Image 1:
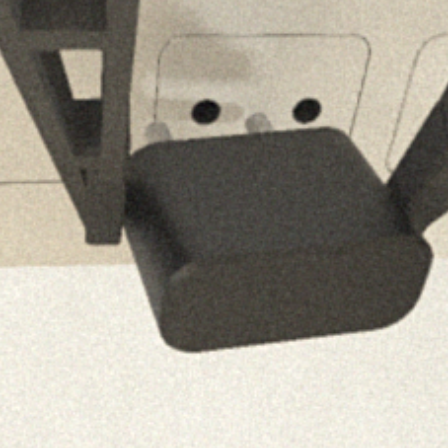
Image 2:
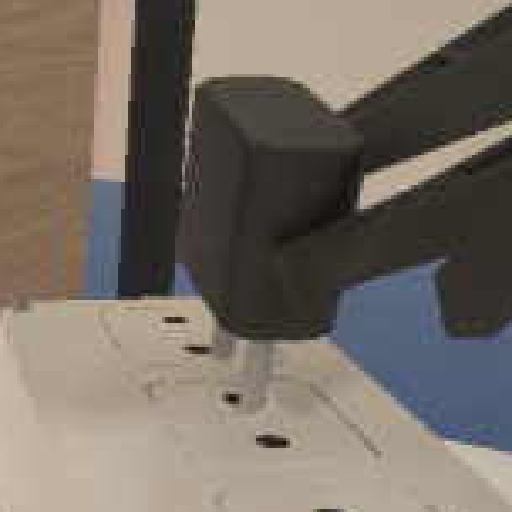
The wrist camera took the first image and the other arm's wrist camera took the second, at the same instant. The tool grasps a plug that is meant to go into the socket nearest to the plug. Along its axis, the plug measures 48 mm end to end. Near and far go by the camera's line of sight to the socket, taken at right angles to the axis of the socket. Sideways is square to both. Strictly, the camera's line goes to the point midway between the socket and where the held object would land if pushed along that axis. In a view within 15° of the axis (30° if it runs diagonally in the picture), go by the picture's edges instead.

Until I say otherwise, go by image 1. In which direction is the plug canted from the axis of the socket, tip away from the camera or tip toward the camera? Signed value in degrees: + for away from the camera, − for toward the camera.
-3
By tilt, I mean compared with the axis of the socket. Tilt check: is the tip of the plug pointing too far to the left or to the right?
left
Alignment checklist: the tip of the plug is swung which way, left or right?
left
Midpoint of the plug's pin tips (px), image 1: [205, 125]
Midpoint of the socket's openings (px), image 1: [256, 111]
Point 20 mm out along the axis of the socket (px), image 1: [278, 172]
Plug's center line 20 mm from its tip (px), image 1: [238, 187]
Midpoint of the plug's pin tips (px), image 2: [235, 380]
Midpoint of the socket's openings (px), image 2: [255, 419]
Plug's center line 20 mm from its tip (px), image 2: [251, 276]
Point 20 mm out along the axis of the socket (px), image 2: [267, 306]
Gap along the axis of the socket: 3.4 mm
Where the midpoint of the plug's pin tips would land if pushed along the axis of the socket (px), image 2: [233, 398]
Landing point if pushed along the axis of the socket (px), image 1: [203, 115]
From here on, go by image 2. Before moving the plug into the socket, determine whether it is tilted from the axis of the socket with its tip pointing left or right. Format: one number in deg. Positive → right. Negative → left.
-2
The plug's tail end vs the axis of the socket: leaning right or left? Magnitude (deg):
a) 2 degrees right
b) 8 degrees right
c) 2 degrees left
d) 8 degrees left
a
